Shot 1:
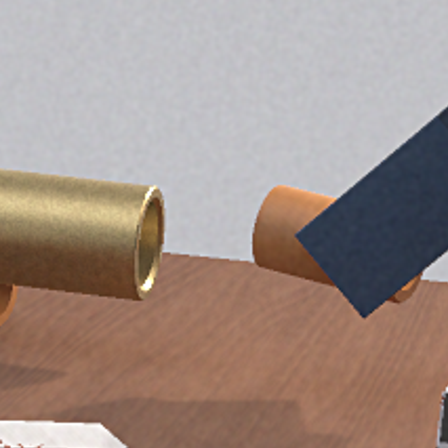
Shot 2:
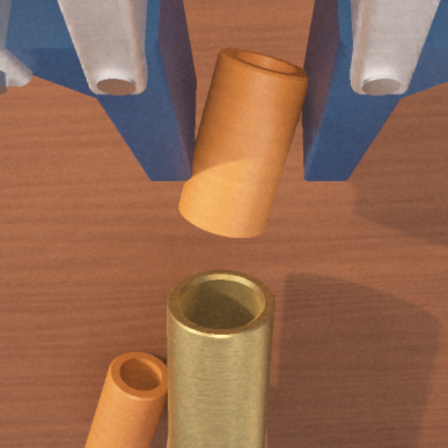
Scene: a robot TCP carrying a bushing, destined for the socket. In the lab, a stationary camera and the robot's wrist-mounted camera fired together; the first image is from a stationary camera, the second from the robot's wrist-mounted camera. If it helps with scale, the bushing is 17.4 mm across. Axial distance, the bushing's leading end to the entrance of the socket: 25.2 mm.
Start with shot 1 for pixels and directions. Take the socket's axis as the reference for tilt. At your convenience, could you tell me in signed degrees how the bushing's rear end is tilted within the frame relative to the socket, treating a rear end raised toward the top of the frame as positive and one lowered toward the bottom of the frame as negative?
-7°
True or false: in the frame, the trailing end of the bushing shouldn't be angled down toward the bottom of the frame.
True
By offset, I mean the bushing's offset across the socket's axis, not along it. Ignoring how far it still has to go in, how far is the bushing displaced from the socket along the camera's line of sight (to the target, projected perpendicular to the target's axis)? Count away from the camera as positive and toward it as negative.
-0.8 mm
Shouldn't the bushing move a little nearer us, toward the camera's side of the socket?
No
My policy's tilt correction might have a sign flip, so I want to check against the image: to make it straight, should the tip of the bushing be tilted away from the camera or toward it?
The tip should be tilted toward the camera.
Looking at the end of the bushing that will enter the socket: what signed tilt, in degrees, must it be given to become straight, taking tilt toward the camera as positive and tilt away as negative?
12°
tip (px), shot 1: [272, 226]
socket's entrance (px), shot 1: [150, 244]
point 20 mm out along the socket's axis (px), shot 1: [244, 255]
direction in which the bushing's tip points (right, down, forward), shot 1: [-0.84, -0.28, 0.46]
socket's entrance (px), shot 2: [221, 299]
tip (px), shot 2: [222, 215]
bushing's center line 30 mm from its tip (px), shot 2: [264, 69]
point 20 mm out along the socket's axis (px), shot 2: [223, 221]
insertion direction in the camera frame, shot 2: [-0.04, 0.91, 0.41]
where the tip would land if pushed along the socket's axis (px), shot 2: [219, 319]
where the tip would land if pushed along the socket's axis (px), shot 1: [153, 212]
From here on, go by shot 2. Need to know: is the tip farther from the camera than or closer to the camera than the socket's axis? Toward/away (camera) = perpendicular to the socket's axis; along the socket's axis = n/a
closer
